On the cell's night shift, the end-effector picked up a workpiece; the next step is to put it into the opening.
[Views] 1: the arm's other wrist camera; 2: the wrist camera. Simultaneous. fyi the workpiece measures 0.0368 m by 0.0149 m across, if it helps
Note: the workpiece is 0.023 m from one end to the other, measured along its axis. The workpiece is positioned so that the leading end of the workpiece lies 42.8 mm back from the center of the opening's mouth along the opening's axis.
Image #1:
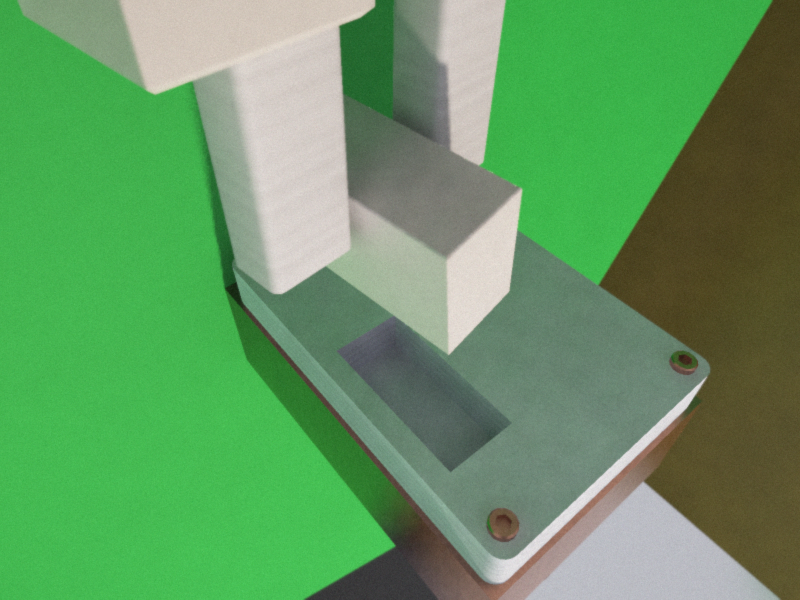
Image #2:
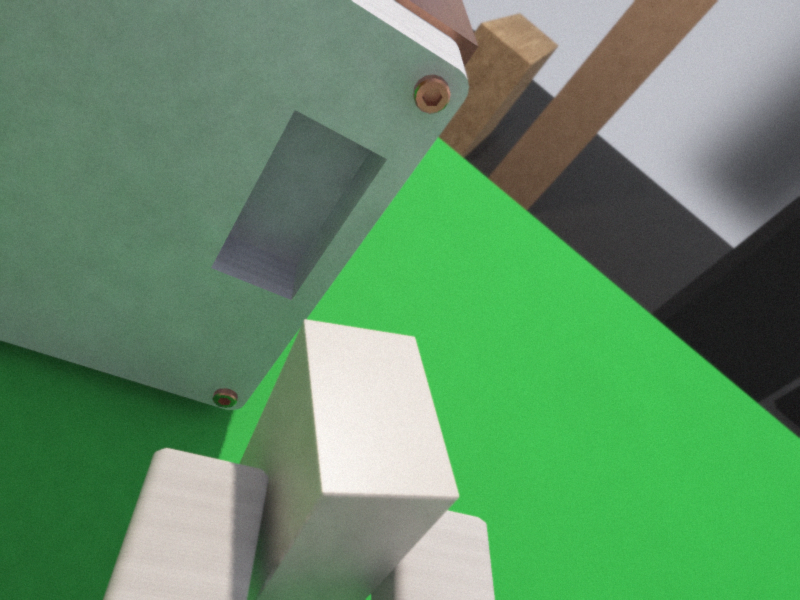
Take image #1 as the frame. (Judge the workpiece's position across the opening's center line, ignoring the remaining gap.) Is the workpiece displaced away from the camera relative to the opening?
No
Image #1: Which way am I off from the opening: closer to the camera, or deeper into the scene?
Closer to the camera.
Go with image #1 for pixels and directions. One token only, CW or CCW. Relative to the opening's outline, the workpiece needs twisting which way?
CW
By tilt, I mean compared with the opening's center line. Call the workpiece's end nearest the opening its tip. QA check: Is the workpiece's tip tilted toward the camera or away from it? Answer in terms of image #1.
The tip is tilted 8.0° away from the camera.
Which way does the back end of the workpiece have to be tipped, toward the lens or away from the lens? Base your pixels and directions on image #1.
Away from the lens
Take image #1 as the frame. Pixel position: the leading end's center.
[392, 263]
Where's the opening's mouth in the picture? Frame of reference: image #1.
[419, 385]
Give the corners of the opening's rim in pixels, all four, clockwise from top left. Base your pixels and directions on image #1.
[336, 350], [395, 314], [512, 423], [450, 472]
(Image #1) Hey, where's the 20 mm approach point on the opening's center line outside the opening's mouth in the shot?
[422, 328]
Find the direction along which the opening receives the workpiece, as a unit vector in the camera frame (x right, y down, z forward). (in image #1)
[0.00, 0.68, 0.74]
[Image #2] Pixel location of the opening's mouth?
[293, 217]
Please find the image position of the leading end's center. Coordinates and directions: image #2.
[314, 413]
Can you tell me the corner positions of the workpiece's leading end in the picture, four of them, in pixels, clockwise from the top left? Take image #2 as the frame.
[304, 317], [414, 335], [322, 481], [232, 477]
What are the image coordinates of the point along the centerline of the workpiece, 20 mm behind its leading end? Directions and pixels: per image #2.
[329, 551]
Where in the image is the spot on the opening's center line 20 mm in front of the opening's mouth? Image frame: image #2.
[281, 287]
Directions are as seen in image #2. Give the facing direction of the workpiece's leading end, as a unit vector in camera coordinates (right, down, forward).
[-0.19, -0.70, 0.69]
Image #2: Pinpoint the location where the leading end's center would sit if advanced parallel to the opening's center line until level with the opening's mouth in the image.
[329, 233]
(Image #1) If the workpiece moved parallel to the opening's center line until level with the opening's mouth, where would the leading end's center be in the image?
[393, 404]
